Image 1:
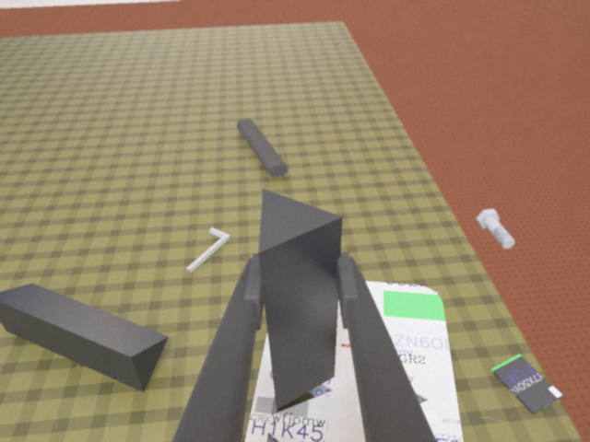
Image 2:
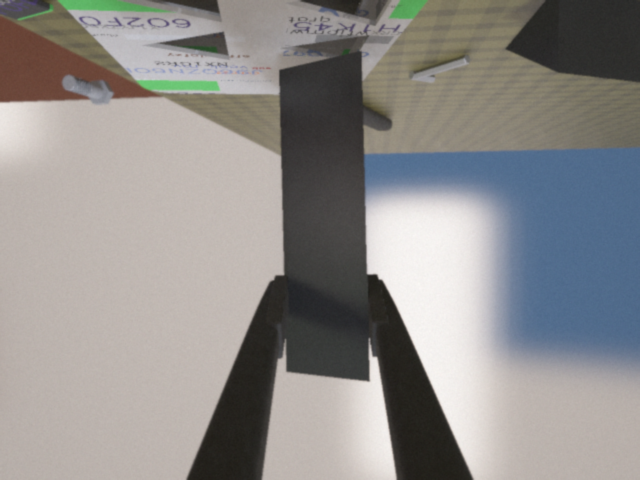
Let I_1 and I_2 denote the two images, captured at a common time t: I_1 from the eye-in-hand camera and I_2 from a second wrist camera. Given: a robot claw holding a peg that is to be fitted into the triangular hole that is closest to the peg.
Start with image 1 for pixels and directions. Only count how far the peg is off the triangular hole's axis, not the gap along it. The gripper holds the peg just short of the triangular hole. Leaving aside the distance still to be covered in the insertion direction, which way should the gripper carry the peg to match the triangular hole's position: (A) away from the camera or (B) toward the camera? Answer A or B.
B

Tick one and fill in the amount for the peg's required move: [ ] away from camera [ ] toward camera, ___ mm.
Toward camera, 1.0 mm

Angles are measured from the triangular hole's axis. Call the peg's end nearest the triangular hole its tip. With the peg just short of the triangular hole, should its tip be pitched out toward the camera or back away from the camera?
Out toward the camera

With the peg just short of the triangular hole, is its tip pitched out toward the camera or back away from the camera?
Back away from the camera

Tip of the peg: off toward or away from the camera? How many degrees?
Away, 4°

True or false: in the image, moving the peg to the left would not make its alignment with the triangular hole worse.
True

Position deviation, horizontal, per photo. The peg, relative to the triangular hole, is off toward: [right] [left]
Right

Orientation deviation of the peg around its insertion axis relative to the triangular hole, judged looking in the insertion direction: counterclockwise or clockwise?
counterclockwise
